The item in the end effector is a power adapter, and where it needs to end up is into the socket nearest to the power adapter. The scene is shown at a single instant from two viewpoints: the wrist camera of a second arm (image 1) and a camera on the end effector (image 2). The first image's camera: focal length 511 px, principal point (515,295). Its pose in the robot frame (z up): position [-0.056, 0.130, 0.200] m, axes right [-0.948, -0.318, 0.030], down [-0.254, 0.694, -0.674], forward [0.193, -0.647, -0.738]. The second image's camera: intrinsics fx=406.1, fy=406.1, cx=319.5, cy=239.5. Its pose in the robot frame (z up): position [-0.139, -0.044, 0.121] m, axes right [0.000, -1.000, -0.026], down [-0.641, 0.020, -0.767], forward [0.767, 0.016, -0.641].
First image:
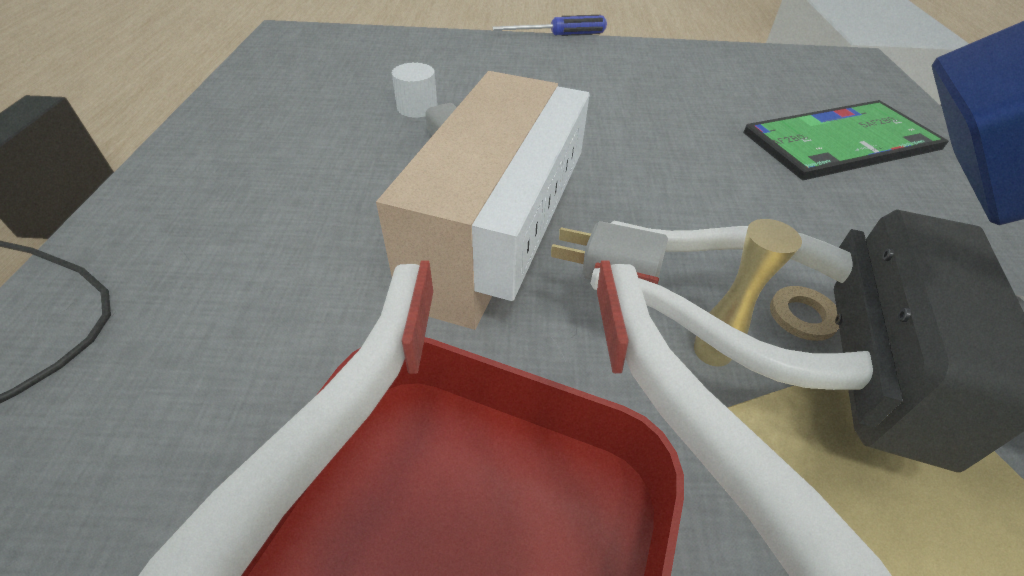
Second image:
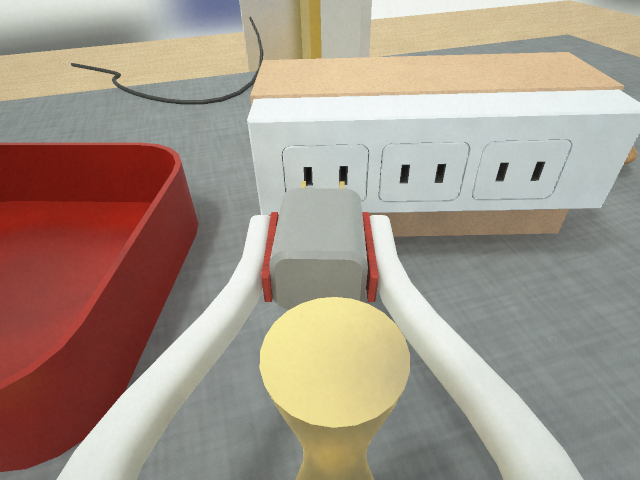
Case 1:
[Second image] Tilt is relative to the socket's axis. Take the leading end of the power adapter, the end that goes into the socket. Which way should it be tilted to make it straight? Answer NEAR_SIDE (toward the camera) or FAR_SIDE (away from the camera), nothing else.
NEAR_SIDE

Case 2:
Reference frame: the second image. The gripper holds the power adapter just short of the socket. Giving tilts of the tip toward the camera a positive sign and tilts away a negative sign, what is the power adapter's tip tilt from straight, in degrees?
-3.1°

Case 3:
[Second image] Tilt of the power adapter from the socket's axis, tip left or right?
right

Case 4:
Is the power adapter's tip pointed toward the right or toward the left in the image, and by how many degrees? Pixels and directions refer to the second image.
Toward the right, 1.6°

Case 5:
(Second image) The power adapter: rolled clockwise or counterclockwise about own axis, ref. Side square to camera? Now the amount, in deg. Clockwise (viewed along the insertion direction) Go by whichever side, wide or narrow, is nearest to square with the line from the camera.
2.0° counterclockwise

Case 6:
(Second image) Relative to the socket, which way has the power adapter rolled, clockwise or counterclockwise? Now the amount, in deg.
1.5° clockwise

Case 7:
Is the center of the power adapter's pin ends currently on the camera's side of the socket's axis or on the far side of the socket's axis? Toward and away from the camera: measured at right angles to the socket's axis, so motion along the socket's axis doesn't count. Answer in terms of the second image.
camera's side

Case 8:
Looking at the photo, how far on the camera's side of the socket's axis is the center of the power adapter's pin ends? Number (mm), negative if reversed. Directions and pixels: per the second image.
1.8
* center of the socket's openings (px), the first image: (532,237)
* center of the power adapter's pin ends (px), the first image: (555,241)
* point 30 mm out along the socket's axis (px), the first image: (596,253)
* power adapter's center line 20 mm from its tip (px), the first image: (598,251)
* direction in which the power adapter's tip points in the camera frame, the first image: [-0.94, -0.24, 0.25]
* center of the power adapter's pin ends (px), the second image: (322,188)
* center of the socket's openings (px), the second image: (325,176)
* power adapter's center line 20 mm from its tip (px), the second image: (321,222)
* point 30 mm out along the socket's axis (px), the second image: (326,227)
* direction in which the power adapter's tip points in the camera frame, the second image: [0.03, -0.60, 0.80]
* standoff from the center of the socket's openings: 11.2 mm
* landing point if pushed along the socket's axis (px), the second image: (322,171)
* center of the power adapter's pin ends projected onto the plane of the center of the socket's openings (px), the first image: (531,236)
